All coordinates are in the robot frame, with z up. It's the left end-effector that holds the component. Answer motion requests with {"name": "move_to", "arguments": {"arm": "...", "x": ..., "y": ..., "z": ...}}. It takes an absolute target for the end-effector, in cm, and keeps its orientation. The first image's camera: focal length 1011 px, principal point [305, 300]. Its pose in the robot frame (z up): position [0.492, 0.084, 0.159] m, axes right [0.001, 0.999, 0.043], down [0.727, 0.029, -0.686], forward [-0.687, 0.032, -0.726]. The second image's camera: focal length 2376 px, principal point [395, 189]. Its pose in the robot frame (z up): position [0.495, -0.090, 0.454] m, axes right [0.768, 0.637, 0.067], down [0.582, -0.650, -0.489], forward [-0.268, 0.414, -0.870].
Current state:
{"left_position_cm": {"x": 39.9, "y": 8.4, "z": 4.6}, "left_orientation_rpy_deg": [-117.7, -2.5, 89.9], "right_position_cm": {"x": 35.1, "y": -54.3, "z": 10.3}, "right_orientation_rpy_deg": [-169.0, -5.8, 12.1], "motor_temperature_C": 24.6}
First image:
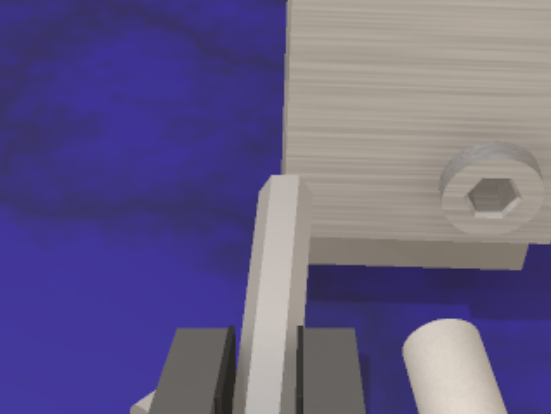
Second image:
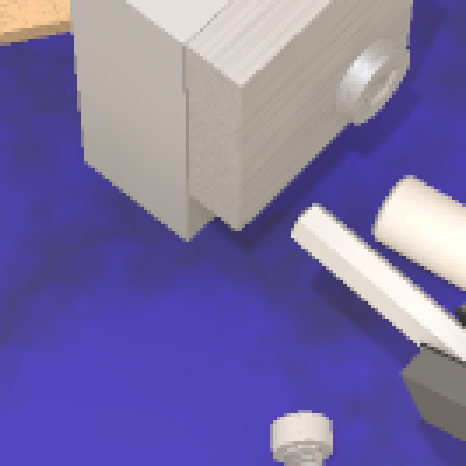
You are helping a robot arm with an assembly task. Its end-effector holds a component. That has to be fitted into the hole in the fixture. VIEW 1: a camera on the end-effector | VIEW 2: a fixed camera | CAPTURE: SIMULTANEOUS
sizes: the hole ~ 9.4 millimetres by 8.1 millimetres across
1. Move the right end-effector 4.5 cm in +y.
{"name": "move_to", "arguments": {"arm": "right", "x": 35.1, "y": -49.8, "z": 10.3}}
